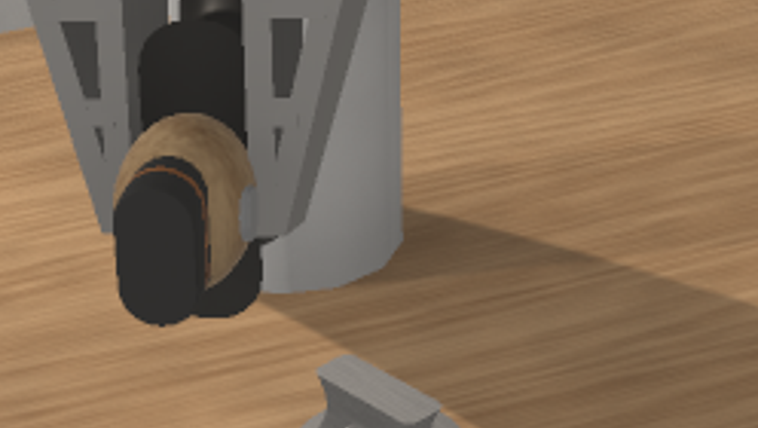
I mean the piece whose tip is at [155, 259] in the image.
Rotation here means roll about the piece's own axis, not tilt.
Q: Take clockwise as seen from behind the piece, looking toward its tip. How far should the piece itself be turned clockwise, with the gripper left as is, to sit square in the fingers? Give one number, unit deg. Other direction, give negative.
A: 1
